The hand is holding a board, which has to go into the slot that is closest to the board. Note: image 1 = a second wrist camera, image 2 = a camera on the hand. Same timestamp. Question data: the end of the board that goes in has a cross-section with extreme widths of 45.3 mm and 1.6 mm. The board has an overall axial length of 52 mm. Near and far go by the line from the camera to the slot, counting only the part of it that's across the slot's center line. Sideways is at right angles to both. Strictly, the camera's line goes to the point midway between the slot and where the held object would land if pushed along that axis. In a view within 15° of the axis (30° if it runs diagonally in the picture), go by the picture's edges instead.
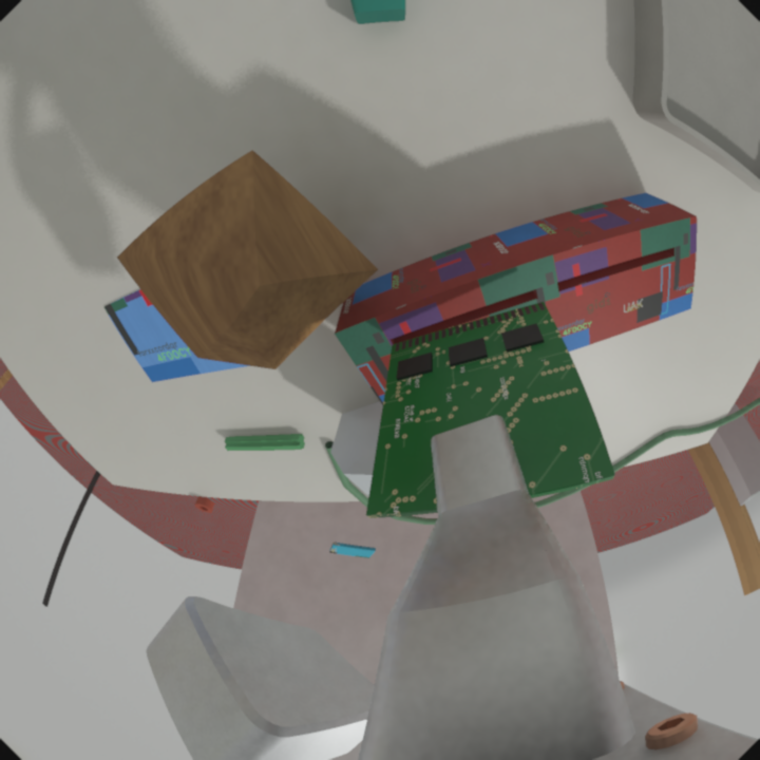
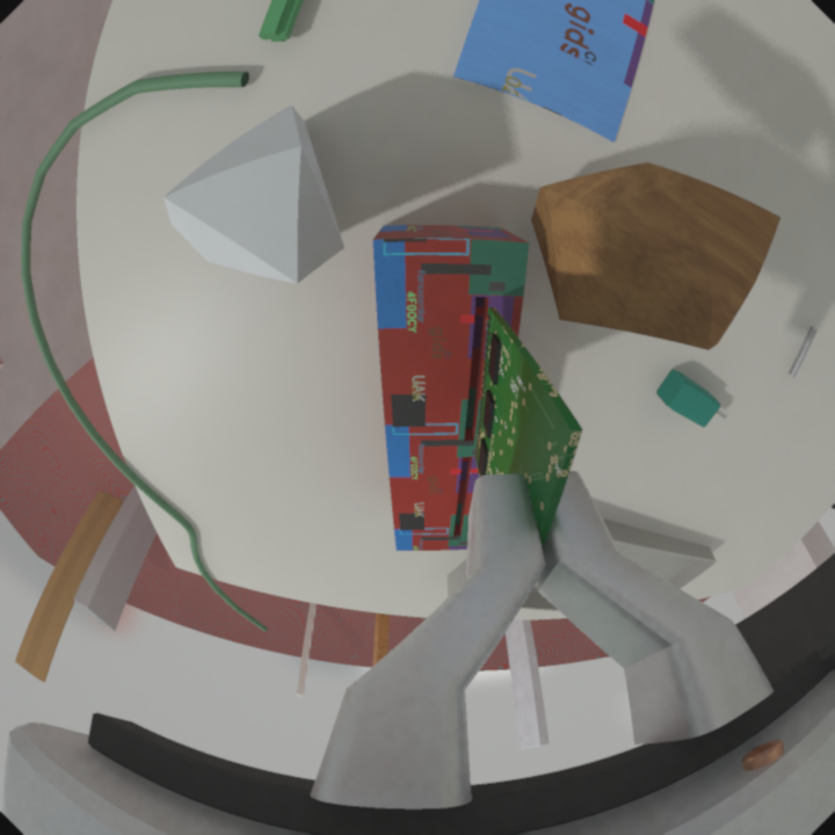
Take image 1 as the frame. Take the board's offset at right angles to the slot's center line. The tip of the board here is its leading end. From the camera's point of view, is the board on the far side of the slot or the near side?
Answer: The near side
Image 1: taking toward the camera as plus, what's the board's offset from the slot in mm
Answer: +2 mm
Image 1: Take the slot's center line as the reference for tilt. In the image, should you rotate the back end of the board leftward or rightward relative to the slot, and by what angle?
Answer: Rightward, 5°
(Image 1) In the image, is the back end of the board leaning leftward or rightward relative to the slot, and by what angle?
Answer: Leftward, 5°
